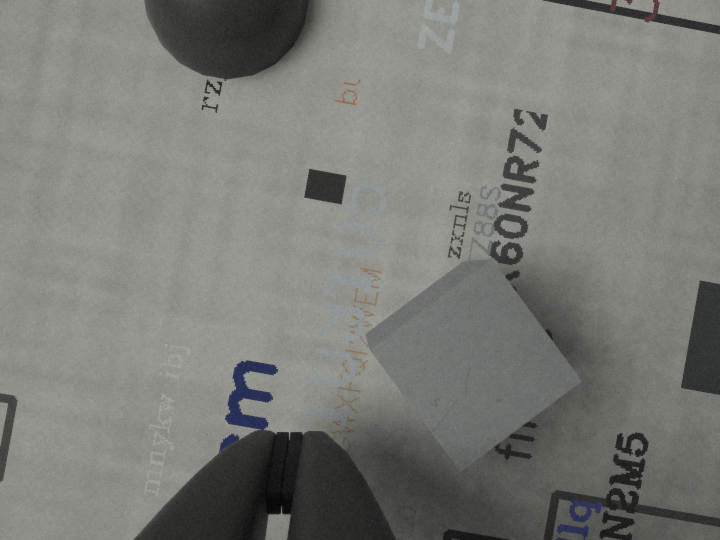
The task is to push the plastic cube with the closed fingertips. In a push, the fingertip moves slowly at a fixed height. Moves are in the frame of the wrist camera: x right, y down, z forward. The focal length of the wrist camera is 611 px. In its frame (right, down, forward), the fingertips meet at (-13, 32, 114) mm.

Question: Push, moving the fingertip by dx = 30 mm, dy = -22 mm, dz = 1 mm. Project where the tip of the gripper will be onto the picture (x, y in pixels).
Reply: (451, 324)

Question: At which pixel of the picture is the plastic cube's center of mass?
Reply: (461, 355)

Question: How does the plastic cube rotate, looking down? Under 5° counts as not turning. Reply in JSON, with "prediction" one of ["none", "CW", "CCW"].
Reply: {"prediction": "CW"}
